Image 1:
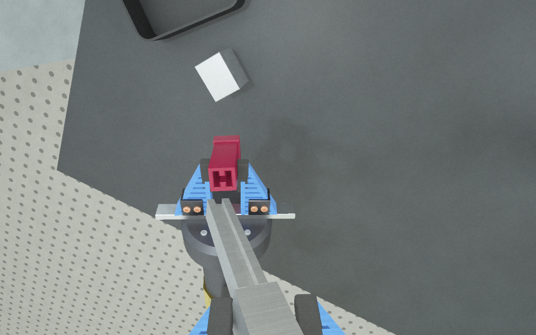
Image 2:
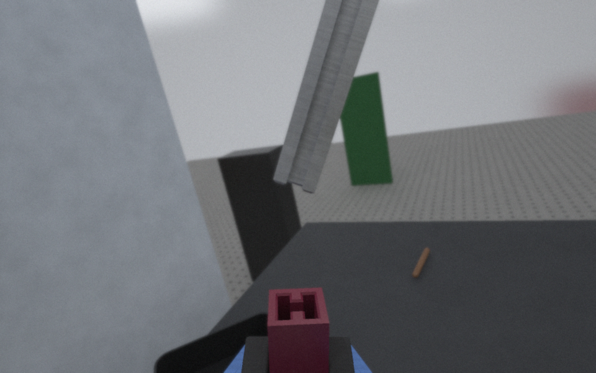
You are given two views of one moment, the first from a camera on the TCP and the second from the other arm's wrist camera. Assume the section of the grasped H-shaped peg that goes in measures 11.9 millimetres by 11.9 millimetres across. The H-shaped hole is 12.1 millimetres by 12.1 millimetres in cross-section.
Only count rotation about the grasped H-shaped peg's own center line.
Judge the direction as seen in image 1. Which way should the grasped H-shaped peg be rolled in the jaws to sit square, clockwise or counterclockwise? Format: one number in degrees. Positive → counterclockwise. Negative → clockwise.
10
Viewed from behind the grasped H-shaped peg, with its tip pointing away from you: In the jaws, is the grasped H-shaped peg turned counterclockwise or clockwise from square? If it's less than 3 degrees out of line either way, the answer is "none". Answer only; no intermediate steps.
clockwise
